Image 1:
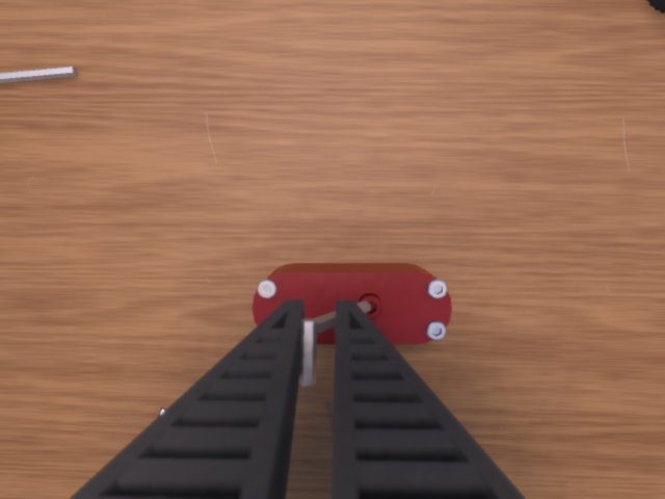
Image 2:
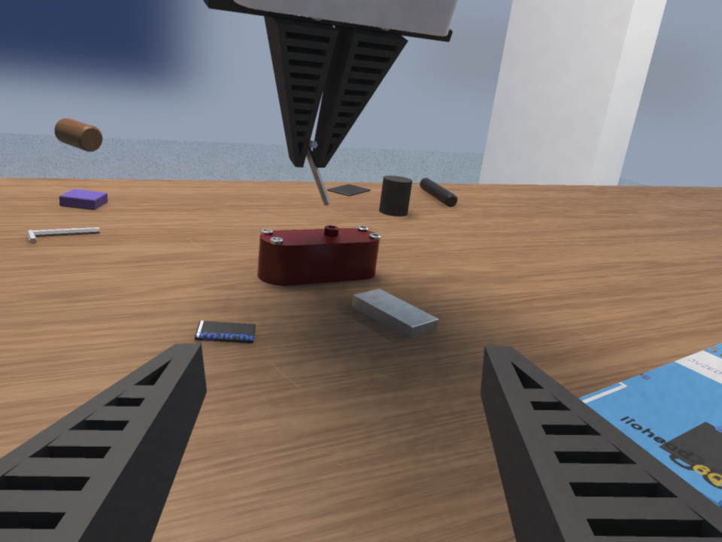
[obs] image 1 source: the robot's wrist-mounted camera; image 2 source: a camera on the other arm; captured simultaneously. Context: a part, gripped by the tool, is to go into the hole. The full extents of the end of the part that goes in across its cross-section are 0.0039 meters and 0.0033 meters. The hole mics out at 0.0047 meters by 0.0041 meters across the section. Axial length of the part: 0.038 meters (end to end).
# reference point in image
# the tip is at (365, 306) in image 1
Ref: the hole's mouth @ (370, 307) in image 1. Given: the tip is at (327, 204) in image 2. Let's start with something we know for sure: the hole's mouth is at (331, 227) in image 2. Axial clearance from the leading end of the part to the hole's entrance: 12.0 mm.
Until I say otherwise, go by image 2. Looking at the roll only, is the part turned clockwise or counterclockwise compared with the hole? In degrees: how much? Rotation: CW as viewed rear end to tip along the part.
0°
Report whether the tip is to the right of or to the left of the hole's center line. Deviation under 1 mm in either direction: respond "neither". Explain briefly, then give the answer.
Tip at (327, 204), hole at (331, 227)
Gap along the axis ≈ 12.0 mm
Pushed straight in, it lands at (325, 225)
Its miss has a component of 6.7 px left
Scale that way ≈ 1.81 px/mm
Offset = 6.7 / 1.81 = 3.7 mm
Answer: Left
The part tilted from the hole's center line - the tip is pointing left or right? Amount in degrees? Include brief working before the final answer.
Tip at (327, 204)
30 mm back along its center line: (308, 153)
If it were straight, that would be at (333, 149)
The difference has a component of 23.5 px left
At about 1.9 px/mm, that's 23.5 / 1.9 = 12.4 mm
Its rear end leans asin(12.4 / 30) = 24° that way, so its tip points right
Answer: Right, 24°
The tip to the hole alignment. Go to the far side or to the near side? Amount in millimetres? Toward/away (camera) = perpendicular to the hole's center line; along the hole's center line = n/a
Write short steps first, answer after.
Image 2: tip at (327, 204), hole at (331, 227)
Image 1: tip at (365, 306), hole at (370, 307)
Let g be the gap along the axis, d the offset away from image 2's camera, and s the offset to the right in image 2
s ≈ -3.7 mm
In image 2 it looks 12.1 mm out along the axis: 0.96 g + 0.28 d = 12.1
In image 1 it looks -0.7 mm out along the axis: 0.25 g - 0.7 d + 0.66 s = -0.7
Solving: g = 12.1 mm, d = 1.8 mm
Answer: Near side, 1.8 mm
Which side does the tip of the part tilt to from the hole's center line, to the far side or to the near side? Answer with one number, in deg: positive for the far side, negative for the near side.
+7
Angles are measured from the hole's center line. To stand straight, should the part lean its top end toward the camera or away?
away
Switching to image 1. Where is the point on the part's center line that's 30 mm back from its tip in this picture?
(320, 323)
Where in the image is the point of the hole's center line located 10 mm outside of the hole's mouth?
(372, 315)
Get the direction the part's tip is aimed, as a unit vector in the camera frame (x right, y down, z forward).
[0.43, -0.02, 0.90]
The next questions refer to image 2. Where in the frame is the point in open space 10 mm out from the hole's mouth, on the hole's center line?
(333, 209)
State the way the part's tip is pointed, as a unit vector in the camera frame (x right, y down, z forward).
[0.30, 0.85, 0.44]
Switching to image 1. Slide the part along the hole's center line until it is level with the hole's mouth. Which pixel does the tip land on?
(363, 297)
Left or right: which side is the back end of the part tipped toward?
Left
